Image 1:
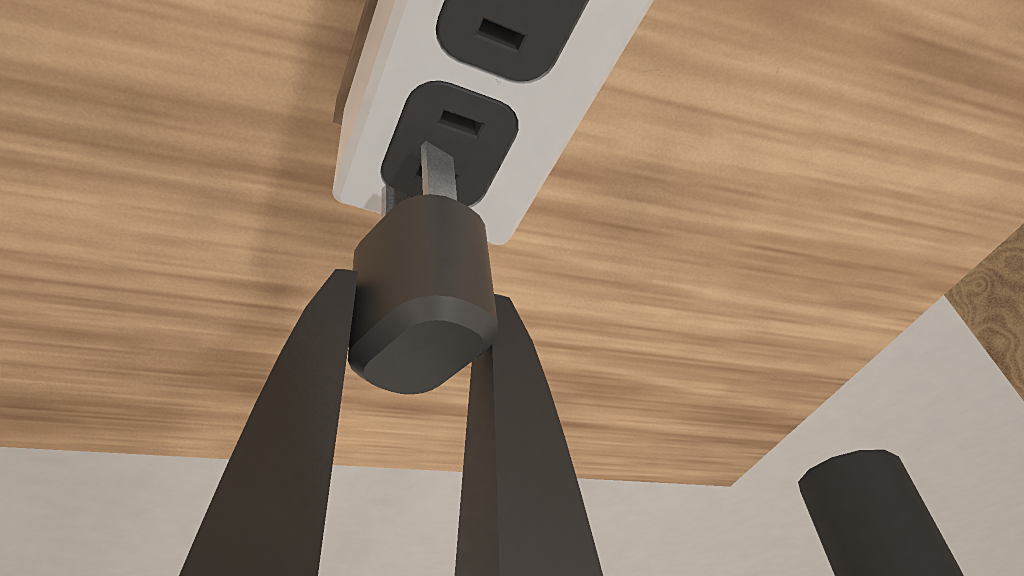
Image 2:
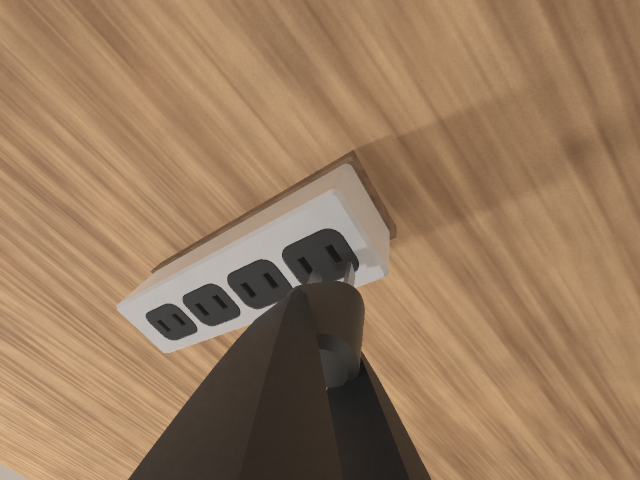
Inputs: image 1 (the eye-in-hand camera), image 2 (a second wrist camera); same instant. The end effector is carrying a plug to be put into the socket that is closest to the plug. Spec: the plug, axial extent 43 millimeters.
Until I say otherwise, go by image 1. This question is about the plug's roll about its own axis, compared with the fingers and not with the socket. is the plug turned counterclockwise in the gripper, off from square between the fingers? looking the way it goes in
no
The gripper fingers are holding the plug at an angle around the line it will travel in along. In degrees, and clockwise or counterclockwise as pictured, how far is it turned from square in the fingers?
24.1 degrees, clockwise
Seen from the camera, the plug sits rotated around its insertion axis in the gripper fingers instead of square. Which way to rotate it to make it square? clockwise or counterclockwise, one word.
counterclockwise
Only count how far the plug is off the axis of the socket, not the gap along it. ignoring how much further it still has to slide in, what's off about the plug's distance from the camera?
it's too far
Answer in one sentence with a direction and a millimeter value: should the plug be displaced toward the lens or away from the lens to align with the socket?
It should be displaced 2.5 mm toward the lens.
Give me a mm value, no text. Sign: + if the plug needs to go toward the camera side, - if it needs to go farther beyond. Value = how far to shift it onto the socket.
2.5
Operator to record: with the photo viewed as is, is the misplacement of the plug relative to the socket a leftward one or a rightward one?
Leftward
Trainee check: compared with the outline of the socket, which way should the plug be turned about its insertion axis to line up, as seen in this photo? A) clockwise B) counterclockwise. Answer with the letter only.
B
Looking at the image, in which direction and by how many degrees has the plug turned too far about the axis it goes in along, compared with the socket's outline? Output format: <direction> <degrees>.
clockwise 16.8
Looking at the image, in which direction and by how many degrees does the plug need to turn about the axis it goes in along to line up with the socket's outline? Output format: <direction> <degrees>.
counterclockwise 16.8
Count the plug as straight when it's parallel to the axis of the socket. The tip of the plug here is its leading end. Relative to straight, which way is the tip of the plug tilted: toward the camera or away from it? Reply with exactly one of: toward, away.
toward
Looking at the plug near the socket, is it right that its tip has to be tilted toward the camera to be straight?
No
